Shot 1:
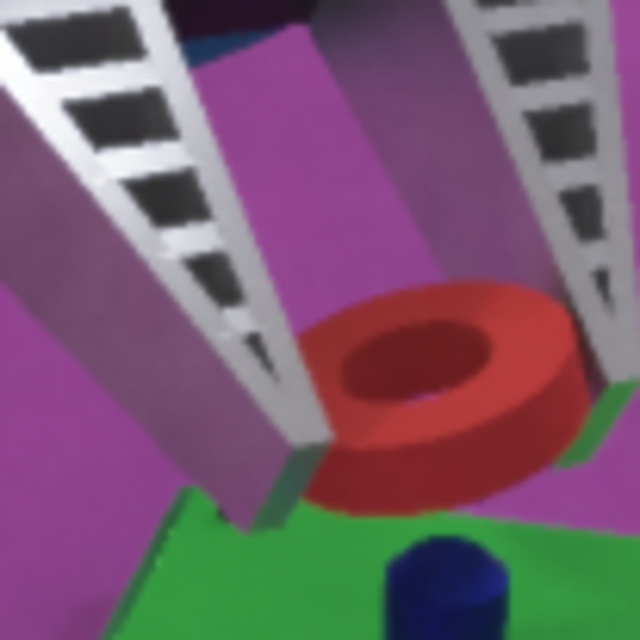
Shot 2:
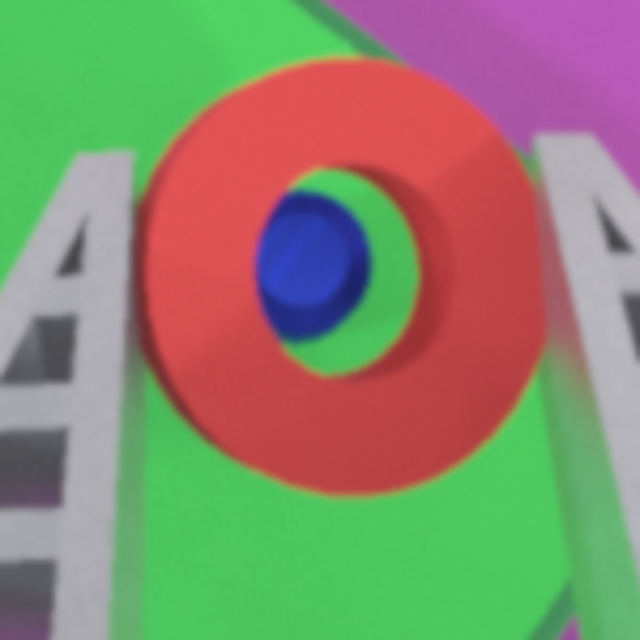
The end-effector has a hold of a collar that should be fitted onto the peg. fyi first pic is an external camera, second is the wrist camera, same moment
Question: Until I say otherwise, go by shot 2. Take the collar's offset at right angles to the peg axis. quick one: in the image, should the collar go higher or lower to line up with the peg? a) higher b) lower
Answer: a
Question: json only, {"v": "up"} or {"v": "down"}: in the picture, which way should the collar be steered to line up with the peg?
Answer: {"v": "up"}
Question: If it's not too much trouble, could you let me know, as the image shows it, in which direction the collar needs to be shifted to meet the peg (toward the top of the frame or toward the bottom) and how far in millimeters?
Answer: Toward the top of the frame, 1.7 mm
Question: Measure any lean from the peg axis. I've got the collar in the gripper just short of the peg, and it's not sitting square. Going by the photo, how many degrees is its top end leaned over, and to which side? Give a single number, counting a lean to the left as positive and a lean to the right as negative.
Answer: -14.3°
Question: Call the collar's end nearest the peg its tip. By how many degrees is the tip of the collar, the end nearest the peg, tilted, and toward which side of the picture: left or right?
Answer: 14.3° to the left
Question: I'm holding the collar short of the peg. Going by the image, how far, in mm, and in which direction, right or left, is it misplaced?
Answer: 1.0 mm, right
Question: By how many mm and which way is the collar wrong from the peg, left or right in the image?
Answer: 1.0 mm right
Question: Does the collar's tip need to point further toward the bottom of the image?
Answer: Yes
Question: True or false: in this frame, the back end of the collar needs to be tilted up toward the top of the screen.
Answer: True
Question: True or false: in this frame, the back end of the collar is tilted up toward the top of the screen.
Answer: False
